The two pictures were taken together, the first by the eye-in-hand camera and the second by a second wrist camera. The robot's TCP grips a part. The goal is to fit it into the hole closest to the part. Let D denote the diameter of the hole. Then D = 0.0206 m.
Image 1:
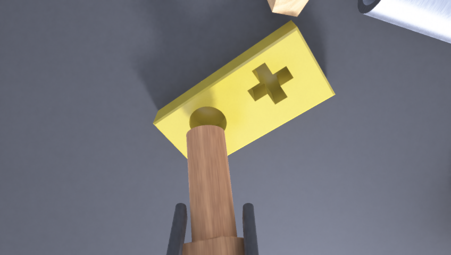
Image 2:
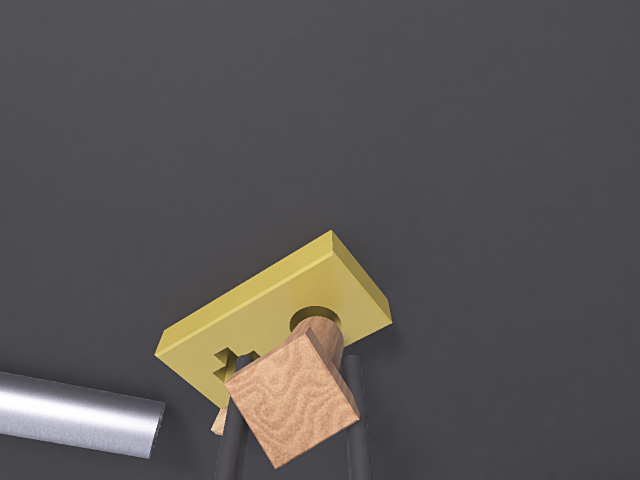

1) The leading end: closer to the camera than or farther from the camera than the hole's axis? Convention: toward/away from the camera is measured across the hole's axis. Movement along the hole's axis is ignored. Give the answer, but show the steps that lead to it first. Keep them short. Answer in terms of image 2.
Image 2: leading end at [317, 342], hole at [315, 326]
Image 1: leading end at [205, 134], hole at [207, 123]
Let g be the gap along the axis, d the offset away from image 2's camera, and s the offset to the right in image 2
s ≈ 0.8 mm
In image 2 it looks 6.2 mm out along the axis: 0.67 g + 0.74 d = 6.2
In image 1 it looks 5.9 mm out along the axis: 0.51 g - 0.85 d + 0.1 s = 5.9
Solving: g = 10.1 mm, d = -0.8 mm
Answer: Closer
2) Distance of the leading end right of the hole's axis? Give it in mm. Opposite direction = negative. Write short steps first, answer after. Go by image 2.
Leading end at [317, 342], hole at [315, 326]
Gap along the axis ≈ 10.0 mm
Pushed straight in, it lands at [317, 324]
Its miss has a component of 1.9 px right
Scale that way ≈ 2.54 px/mm
Offset = 1.9 / 2.54 = 0.7 mm
Answer: 0.7
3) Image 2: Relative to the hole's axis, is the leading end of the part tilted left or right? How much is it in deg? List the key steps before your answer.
Leading end at [317, 342]
50 mm back along its center line: [297, 385]
If it were straight, that would be at [317, 468]
The difference has a component of 19.5 px left
At about 3.61 px/mm, that's 19.5 / 3.61 = 5.4 mm
Its tail end leans asin(5.4 / 50) = 6° that way, so its leading end points right
Answer: Right, 6°
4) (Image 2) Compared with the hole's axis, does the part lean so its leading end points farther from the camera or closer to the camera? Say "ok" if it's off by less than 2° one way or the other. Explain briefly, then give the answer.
If it were straight, the part would be seen about 44° from end-on
It's seen about 14° from end-on
Its tail end leans 44 - 14 = 30° closer to the camera, so its leading end points farther from the camera
Answer: Farther
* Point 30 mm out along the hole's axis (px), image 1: [204, 156]
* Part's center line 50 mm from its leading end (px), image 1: [214, 235]
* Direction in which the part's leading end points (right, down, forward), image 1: [-0.11, -0.88, 0.46]
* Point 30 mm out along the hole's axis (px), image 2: [315, 386]
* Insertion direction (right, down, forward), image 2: [0.00, -0.52, 0.85]
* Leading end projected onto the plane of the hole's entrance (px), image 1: [206, 124]
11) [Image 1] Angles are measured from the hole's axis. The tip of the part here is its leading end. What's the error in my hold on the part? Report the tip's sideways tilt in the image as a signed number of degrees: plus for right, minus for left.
-10°
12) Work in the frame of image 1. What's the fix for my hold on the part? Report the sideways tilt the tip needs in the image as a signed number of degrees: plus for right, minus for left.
10°
